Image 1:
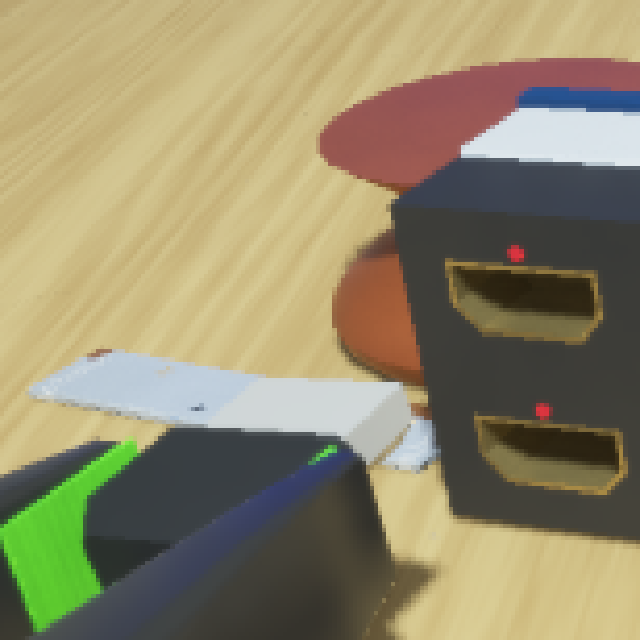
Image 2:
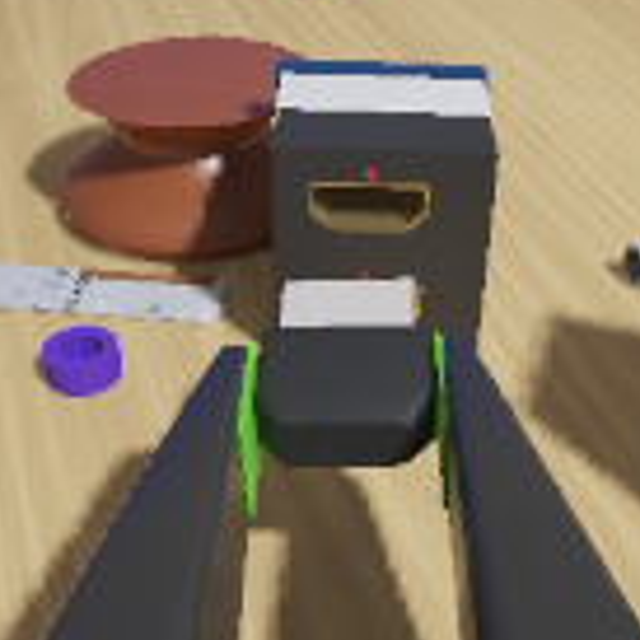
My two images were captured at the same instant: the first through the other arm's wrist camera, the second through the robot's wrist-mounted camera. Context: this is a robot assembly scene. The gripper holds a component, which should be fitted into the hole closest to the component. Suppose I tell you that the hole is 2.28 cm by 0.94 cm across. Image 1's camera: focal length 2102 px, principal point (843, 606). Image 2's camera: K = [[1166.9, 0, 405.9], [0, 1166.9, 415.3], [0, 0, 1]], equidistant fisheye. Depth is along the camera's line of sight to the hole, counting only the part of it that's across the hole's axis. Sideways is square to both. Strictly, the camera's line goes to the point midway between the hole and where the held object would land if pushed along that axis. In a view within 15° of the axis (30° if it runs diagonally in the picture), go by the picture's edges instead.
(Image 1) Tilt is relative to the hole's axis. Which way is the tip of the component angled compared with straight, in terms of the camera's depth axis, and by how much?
Toward the camera, 3°

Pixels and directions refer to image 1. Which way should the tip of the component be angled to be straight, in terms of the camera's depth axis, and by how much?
Away from the camera, 3°

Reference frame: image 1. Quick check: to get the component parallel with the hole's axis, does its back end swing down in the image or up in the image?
up

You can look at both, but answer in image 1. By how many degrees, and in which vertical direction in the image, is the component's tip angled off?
3° up

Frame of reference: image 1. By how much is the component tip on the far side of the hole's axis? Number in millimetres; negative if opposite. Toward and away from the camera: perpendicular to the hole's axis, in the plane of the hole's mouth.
1.6

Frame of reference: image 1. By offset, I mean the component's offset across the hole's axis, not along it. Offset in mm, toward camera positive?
-1.6 mm
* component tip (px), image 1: (341, 409)
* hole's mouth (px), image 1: (525, 302)
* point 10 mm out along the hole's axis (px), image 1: (490, 331)
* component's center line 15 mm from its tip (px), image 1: (273, 471)
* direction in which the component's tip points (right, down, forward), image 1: [0.38, -0.57, 0.73]
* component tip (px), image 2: (349, 299)
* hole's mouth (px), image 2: (368, 207)
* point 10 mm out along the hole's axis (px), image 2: (369, 230)
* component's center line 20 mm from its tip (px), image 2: (347, 372)
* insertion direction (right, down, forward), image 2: [-0.04, -0.61, 0.79]
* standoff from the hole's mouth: 40.3 mm
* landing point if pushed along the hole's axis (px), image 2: (350, 196)
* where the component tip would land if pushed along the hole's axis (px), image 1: (499, 284)

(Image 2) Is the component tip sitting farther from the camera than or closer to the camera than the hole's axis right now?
closer
